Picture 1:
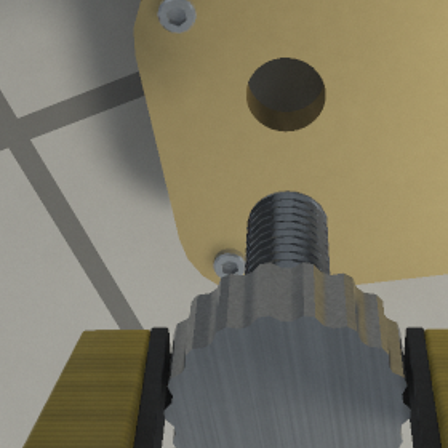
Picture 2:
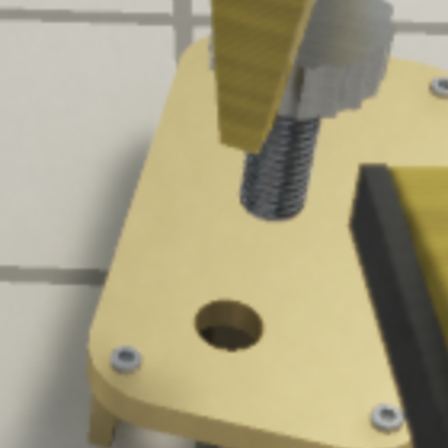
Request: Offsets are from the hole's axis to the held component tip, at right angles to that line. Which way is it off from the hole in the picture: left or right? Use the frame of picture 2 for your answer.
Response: Right
